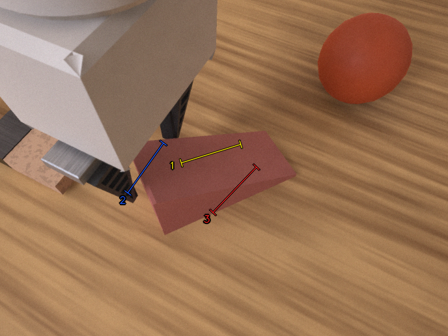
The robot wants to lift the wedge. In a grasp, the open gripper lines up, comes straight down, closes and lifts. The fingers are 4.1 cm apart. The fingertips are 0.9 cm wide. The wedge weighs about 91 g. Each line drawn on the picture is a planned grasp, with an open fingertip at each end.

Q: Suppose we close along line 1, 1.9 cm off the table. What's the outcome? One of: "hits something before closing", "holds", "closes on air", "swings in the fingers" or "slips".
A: hits something before closing
